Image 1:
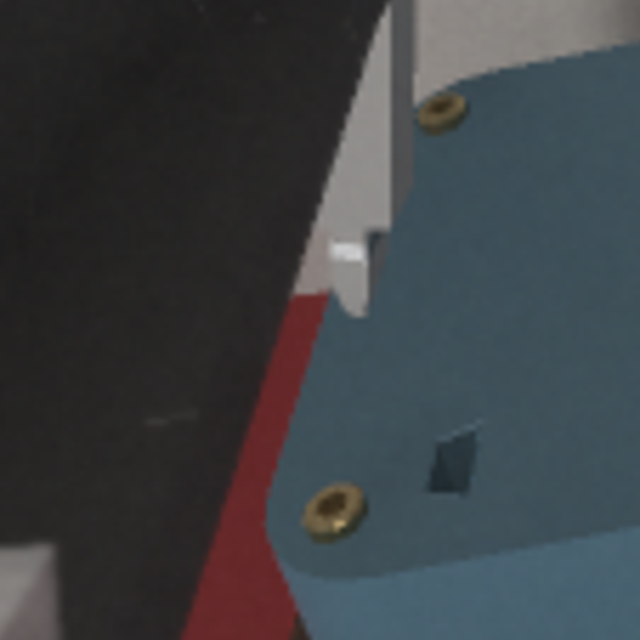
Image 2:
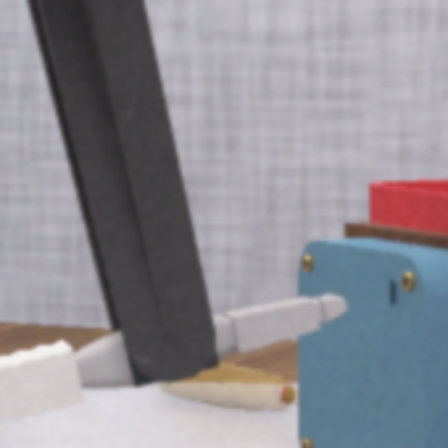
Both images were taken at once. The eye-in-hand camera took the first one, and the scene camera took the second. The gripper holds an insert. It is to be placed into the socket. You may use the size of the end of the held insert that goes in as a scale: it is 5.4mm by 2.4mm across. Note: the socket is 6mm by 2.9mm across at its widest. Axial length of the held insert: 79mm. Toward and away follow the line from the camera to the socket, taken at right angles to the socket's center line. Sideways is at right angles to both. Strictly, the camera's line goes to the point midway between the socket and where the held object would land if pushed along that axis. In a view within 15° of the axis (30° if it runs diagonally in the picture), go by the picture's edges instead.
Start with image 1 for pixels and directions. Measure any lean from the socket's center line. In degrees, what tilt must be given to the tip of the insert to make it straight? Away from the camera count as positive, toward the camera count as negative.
+8°

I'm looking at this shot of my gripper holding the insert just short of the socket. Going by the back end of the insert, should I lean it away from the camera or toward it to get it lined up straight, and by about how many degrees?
Toward the camera, 8°

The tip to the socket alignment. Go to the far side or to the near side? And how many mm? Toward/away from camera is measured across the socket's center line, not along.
3 mm to the near side

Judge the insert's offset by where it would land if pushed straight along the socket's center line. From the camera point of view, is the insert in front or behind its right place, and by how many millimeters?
Behind, 3 mm

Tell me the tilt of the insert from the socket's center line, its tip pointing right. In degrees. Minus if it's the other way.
-16

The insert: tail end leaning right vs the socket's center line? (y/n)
Yes

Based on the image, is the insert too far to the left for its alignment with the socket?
Yes

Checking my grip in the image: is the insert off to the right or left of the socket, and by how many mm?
Left, 2 mm
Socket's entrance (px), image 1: (452, 461)
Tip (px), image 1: (360, 307)
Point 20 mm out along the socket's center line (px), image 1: (361, 221)
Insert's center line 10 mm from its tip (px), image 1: (354, 160)
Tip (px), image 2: (345, 304)
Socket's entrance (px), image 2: (392, 293)
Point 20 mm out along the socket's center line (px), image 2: (304, 297)
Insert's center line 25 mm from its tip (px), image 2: (227, 333)
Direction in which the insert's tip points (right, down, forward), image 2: [0.97, -0.24, -0.01]
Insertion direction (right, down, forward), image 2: [0.98, -0.03, 0.22]
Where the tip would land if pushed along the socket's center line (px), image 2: (399, 302)
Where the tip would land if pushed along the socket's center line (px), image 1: (415, 451)
